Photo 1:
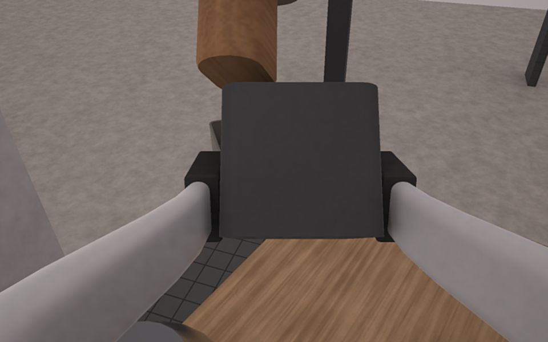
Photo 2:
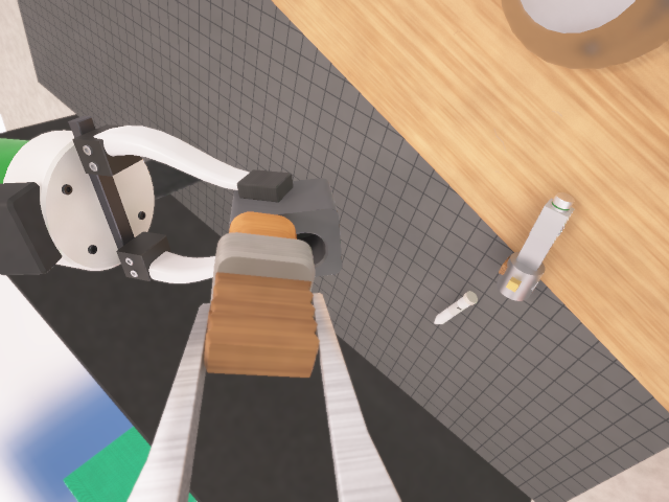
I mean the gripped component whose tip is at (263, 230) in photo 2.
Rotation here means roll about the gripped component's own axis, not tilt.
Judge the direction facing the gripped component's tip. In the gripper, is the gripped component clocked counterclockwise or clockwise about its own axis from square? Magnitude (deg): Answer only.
13° counterclockwise
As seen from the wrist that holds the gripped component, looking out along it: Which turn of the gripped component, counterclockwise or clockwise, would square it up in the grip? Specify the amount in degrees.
13° counterclockwise
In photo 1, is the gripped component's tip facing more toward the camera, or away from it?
Toward
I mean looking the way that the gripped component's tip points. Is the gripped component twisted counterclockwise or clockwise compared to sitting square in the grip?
Clockwise
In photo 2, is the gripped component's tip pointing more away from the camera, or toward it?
Away
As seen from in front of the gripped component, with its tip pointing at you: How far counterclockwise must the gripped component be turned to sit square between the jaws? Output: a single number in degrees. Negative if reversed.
-13
